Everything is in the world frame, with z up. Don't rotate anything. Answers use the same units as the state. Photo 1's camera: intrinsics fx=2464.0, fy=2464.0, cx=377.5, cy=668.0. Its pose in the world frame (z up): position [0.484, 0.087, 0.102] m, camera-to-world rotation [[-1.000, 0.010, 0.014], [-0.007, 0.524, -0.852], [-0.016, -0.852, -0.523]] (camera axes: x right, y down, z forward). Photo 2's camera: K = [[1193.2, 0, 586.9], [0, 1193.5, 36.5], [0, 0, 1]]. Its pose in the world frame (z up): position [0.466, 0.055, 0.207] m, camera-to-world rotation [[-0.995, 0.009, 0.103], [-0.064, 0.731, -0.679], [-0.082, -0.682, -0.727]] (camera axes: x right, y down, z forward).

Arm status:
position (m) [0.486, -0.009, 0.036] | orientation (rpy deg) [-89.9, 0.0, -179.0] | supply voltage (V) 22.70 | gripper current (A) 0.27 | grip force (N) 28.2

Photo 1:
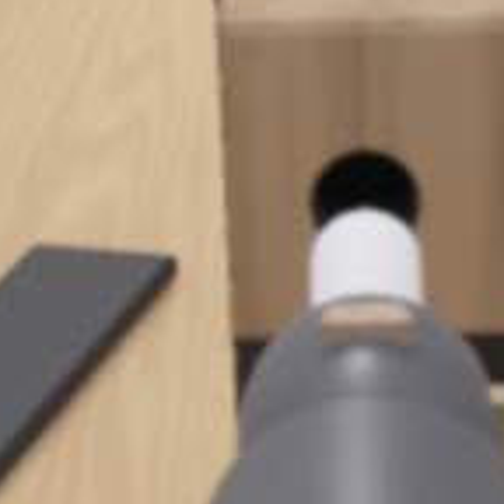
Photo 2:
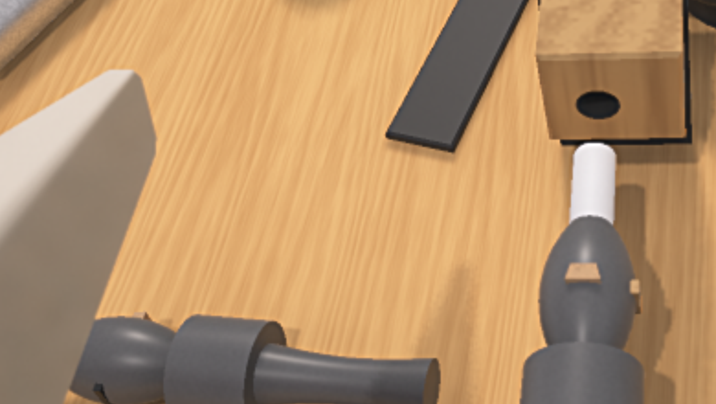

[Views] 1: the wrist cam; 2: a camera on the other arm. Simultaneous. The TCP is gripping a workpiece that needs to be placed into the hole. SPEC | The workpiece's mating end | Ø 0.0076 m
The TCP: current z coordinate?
0.036 m
